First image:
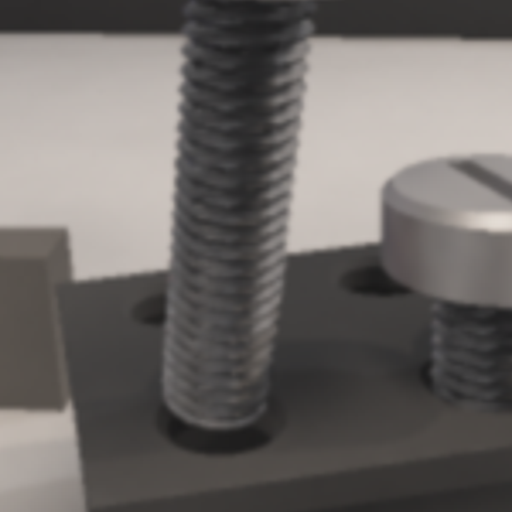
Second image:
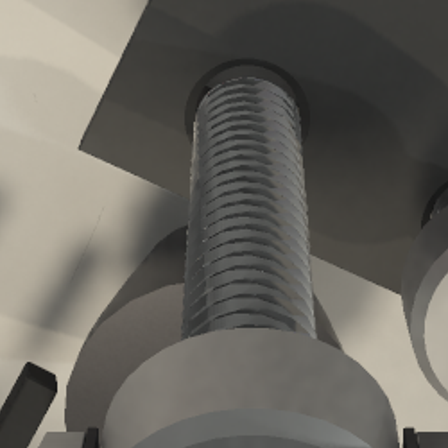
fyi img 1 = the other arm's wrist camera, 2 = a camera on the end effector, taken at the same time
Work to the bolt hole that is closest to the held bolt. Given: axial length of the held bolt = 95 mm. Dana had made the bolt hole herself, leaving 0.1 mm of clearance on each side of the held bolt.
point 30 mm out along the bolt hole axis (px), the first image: (210, 267)
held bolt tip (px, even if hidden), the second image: (247, 119)

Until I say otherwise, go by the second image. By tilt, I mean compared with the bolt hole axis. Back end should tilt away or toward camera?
toward
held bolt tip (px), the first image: (214, 395)
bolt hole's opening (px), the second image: (247, 118)
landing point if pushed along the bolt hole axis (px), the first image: (216, 414)

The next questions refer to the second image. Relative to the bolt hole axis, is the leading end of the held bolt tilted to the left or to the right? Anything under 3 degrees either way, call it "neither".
neither
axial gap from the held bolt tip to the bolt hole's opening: 4 mm
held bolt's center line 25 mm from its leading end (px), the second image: (247, 196)
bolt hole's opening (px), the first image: (220, 417)
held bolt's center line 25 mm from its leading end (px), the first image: (224, 281)
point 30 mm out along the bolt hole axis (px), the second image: (246, 179)
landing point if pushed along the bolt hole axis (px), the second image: (247, 112)
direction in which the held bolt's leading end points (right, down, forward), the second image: [-0.01, -0.41, 0.91]

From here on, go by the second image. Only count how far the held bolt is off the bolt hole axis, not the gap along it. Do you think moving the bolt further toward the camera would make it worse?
Yes
